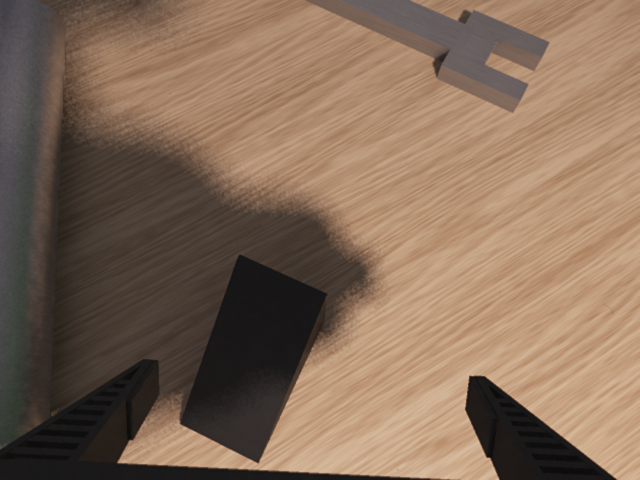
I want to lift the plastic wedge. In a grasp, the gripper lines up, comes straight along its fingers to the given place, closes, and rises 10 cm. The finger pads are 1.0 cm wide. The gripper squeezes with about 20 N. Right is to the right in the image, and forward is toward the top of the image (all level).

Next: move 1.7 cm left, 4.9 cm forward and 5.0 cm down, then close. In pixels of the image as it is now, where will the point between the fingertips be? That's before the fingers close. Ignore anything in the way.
[266, 264]

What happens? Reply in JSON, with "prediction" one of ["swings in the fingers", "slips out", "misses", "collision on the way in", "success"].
{"prediction": "slips out"}

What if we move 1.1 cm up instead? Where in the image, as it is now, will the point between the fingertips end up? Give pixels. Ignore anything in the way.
[313, 379]

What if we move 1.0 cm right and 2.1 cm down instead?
[347, 392]

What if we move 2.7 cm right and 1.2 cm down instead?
[410, 388]

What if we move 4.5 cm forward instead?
[313, 221]
